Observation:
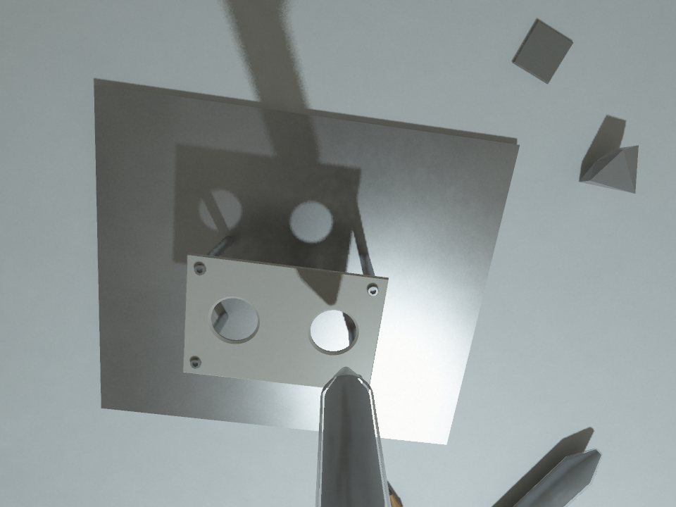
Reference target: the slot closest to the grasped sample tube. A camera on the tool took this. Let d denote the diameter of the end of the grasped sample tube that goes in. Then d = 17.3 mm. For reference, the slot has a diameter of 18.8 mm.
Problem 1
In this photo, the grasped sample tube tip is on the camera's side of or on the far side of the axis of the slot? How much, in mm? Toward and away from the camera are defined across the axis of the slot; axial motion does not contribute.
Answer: 5 mm to the far side
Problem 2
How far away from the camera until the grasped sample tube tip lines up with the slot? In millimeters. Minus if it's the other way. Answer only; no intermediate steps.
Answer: -5
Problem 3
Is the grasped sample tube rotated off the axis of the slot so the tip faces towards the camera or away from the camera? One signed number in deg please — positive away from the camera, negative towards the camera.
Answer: 0
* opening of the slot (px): (333, 332)
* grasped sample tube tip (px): (345, 371)
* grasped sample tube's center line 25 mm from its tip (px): (348, 417)
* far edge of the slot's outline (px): (333, 353)
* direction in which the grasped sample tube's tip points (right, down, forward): [-0.01, -0.27, 0.96]
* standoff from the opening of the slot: 22 mm
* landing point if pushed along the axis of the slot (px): (344, 342)
